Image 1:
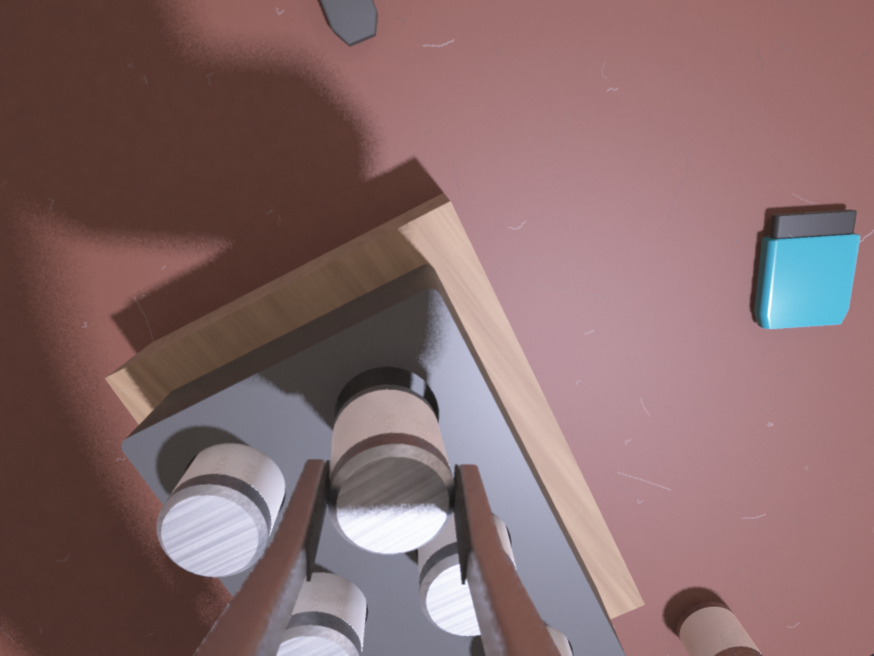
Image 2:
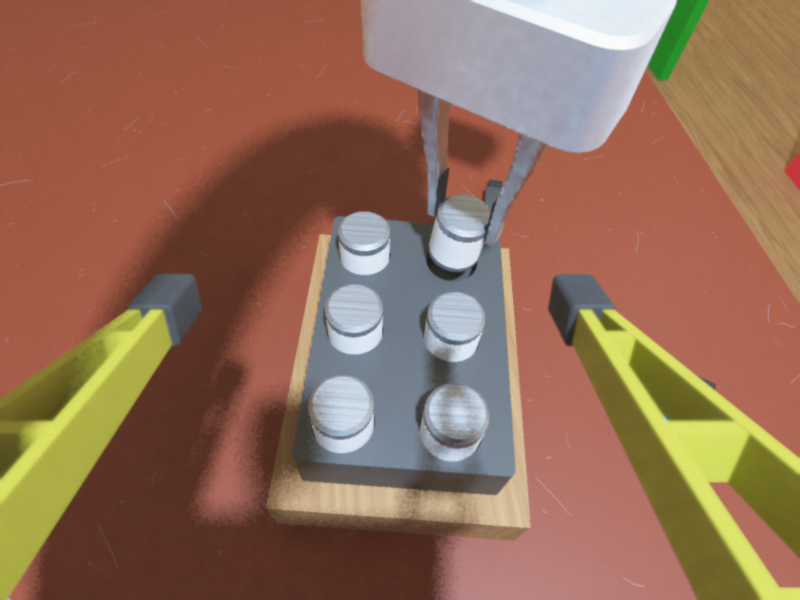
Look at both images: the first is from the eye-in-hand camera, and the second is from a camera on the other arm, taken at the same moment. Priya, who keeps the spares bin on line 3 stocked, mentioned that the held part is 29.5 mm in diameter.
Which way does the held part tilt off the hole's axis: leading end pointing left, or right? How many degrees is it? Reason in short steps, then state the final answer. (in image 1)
Leading end at (385,429)
30 mm back along its center line: (391,489)
If it were straight, that would be at (380,487)
The difference has a component of 11.0 px right
At about 4.24 px/mm, that's 11.0 / 4.24 = 2.6 mm
Its back end leans asin(2.6 / 30) = 5° that way, so its leading end points left
So: left, 5°
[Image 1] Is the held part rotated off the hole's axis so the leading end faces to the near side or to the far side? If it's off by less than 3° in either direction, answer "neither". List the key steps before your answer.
Leading end at (385,429)
30 mm back along its center line: (391,489)
If it were straight, that would be at (380,487)
The difference has a component of 1.6 px to the far side
At about 3.71 px/mm, that's 1.6 / 3.71 = 0.4 mm
Its back end leans asin(0.4 / 30) = 1° that way, so its leading end points to the near side
So: neither
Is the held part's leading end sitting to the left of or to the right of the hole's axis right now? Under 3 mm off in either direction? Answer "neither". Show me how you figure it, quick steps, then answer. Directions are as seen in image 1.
Leading end at (385,429), hole at (387,415)
Gap along the axis ≈ 7.9 mm
Pushed straight in, it lands at (386,417)
Its miss has a component of 0.3 px left
Scale that way ≈ 3.37 px/mm
Offset = 0.3 / 3.37 = 0.1 mm
So: neither
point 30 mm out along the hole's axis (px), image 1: (382,468)
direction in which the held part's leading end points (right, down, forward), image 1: [-0.13, -0.32, 0.94]
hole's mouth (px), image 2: (451,260)
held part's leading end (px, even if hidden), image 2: (452,252)
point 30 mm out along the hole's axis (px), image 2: (458,226)
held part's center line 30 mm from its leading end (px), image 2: (463,220)
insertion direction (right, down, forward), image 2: [-0.05, 0.56, 0.83]
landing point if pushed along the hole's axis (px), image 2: (451,261)
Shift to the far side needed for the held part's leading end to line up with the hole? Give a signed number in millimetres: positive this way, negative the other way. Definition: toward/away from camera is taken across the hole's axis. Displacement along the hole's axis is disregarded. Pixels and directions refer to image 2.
0.4
